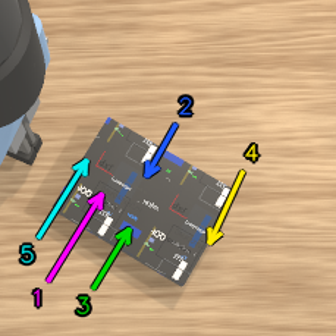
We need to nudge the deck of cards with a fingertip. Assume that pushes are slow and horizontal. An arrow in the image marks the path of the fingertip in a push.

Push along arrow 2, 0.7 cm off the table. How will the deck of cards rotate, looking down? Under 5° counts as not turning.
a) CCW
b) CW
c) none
a
